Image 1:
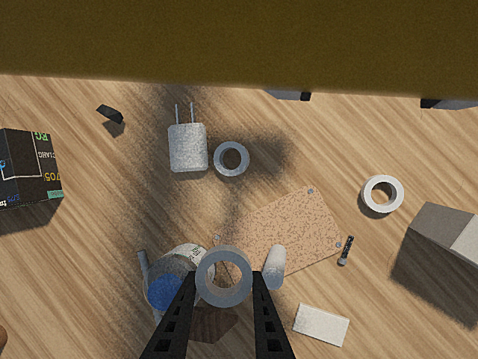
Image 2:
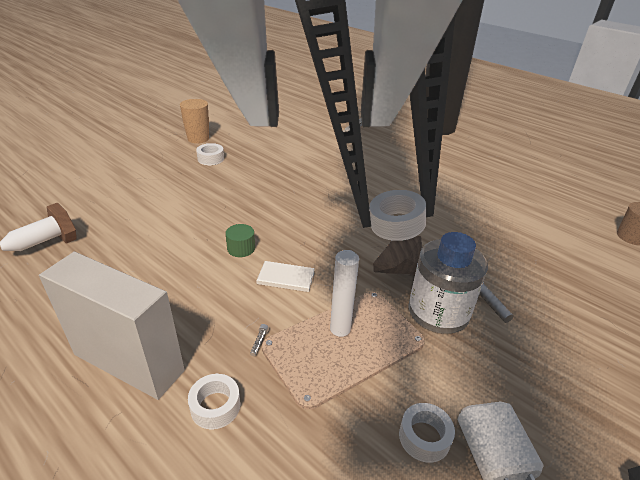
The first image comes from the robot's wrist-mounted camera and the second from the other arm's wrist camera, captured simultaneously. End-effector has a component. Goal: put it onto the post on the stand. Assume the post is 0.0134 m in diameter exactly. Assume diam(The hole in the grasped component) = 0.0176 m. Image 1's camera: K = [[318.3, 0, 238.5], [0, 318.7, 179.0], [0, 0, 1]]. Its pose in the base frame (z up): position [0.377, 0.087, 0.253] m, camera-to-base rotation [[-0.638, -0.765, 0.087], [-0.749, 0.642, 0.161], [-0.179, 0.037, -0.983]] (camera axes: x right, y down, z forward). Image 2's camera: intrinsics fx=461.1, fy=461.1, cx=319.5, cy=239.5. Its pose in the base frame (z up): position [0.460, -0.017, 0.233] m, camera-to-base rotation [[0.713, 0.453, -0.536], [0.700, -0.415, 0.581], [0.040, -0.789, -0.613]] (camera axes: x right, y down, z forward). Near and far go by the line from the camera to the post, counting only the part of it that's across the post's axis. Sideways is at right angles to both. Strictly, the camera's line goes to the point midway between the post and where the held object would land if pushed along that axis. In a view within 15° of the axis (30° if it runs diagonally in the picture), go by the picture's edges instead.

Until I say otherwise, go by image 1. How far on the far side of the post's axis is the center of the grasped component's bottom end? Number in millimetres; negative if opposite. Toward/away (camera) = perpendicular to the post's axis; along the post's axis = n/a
-5
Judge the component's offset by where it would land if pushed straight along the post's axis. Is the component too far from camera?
No
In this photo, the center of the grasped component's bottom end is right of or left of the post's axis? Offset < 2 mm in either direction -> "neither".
Left
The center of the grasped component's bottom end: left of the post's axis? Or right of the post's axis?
Left
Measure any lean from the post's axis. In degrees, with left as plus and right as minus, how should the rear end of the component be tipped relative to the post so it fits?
+10°
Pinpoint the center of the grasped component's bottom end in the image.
[224, 271]
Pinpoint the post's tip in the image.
[271, 280]
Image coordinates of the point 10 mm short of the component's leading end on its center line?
[224, 278]
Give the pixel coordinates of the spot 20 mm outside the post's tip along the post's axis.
[268, 293]
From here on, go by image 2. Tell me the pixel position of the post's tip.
[347, 255]
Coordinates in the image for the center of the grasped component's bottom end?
[398, 223]
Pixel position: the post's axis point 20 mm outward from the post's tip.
[350, 226]
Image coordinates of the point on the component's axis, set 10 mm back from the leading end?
[397, 207]
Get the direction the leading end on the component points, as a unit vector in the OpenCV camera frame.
[0.14, 0.77, 0.62]
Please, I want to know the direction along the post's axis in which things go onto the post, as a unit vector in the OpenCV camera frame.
[-0.04, 0.79, 0.61]
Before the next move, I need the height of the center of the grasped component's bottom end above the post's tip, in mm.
32 mm
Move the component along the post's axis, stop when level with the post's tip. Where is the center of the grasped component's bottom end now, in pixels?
[389, 271]
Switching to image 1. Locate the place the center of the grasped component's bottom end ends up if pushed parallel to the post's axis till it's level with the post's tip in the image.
[236, 254]
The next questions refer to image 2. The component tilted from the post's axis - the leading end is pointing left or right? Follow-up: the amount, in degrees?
Right, 10 degrees
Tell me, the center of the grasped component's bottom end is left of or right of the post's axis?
Right
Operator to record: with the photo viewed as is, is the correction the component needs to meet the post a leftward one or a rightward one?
Leftward
